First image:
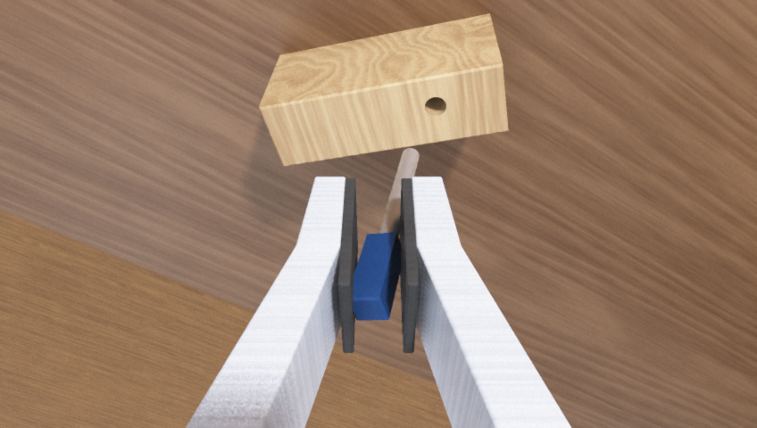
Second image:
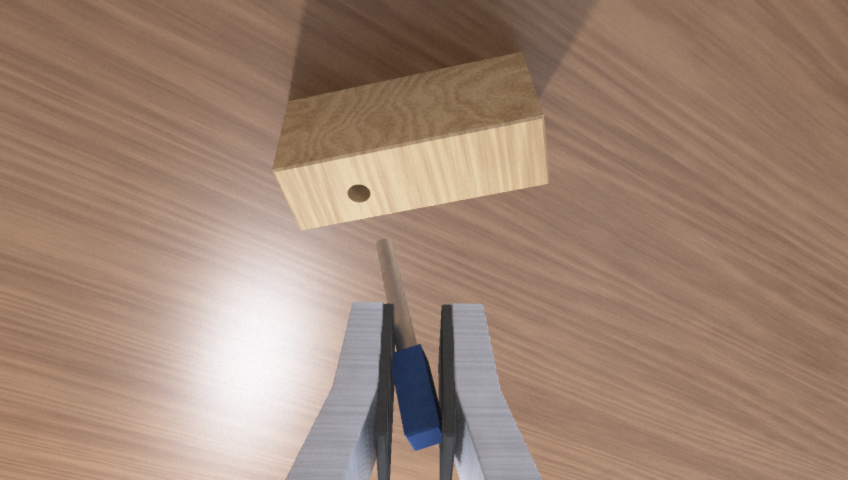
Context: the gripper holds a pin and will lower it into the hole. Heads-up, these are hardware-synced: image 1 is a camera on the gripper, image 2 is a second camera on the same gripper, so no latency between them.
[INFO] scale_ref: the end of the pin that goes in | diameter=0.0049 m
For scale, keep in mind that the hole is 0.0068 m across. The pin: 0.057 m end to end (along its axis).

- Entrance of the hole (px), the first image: (435, 106)
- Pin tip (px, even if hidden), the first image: (411, 153)
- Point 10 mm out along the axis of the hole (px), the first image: (436, 123)
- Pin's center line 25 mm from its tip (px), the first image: (395, 210)
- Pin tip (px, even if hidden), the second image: (384, 243)
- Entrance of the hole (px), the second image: (359, 193)
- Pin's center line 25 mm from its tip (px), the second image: (399, 315)
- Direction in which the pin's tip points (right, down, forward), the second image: [-0.20, -0.67, 0.71]
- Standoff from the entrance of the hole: 23.5 mm
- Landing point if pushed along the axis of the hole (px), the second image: (384, 188)
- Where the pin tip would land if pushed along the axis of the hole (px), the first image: (411, 110)
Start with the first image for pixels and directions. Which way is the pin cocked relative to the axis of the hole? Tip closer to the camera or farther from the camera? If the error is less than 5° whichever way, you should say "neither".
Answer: neither
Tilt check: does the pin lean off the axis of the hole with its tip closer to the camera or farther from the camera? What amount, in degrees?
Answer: 1° farther
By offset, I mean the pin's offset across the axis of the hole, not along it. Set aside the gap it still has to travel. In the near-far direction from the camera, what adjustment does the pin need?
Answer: Move it nearer the camera.
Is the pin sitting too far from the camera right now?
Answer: Yes
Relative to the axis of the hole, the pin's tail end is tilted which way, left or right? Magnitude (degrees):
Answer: 9° left
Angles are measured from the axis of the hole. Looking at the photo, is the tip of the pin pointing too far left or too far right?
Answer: It's pointing too far right.
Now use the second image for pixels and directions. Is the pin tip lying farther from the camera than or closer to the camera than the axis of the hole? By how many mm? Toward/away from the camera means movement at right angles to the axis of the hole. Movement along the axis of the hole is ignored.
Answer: 2.1 mm closer
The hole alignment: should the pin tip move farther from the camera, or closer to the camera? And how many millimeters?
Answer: 2.1 mm farther
